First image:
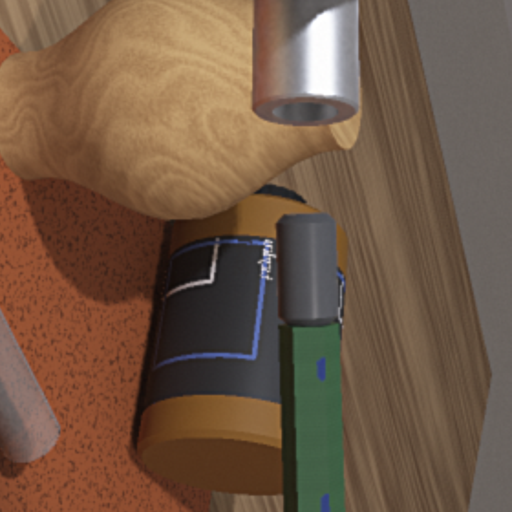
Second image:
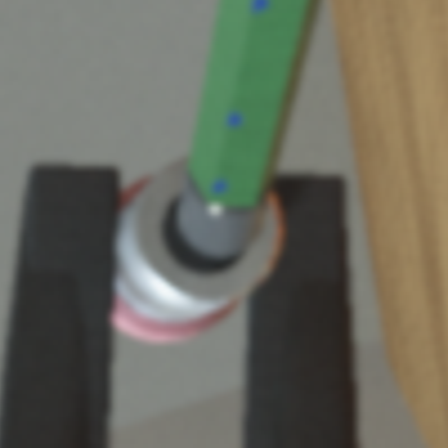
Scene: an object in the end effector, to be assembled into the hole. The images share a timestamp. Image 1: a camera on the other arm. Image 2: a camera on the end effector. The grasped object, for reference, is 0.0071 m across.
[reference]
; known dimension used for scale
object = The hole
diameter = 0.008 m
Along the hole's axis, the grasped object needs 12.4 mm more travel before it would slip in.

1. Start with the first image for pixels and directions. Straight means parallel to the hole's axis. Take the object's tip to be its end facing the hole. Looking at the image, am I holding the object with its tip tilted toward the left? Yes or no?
Yes
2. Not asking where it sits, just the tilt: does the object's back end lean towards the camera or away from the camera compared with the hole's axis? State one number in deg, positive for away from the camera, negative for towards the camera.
14
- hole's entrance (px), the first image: (305, 112)
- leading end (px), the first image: (305, 213)
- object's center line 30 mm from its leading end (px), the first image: (313, 475)
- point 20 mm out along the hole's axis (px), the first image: (305, 278)
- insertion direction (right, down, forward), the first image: [0.00, -0.94, 0.33]
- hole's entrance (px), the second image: (207, 229)
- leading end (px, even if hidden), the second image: (220, 219)
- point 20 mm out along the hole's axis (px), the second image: (229, 212)
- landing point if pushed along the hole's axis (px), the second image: (207, 229)
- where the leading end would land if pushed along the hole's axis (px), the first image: (305, 112)
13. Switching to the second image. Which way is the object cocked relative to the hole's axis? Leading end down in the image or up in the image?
down
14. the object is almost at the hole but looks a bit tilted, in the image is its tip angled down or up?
its tip is angled down.
